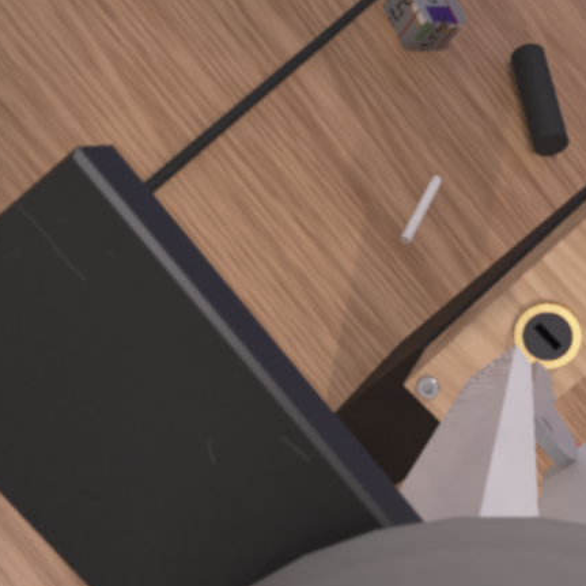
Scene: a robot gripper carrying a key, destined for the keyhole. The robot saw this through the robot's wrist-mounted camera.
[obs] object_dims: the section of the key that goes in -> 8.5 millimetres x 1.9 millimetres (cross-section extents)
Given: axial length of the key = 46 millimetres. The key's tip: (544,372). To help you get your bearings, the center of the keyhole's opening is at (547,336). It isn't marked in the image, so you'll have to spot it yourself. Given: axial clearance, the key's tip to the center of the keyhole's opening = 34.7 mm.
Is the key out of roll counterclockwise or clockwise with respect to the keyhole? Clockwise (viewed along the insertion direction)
Clockwise

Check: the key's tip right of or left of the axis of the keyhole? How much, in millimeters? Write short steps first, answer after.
Tip at (544,372), keyhole at (547,336)
Gap along the axis ≈ 34.7 mm
Pushed straight in, it lands at (550,334)
Its miss has a component of 2.5 px right
Scale that way ≈ 3.53 px/mm
Offset = 2.5 / 3.53 = 0.7 mm
So: Right, 0.7 mm

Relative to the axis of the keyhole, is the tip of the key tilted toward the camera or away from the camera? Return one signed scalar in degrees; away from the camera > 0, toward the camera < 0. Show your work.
If it were straight, the key would be seen about 18° from end-on
It's seen about 16° from end-on
Its rear end leans 18 - 16 = 2° toward the camera, so its tip points away from the camera
So: 2

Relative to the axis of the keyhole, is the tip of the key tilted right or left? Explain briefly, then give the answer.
Tip at (544,372)
30 mm back along its center line: (542,410)
If it were straight, that would be at (537,415)
The difference has a component of 4.5 px right
At about 4.69 px/mm, that's 4.5 / 4.69 = 1.0 mm
Its rear end leans asin(1.0 / 30) = 2° that way, so its tip points left
So: Left
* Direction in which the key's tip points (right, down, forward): [0.04, -0.27, 0.96]
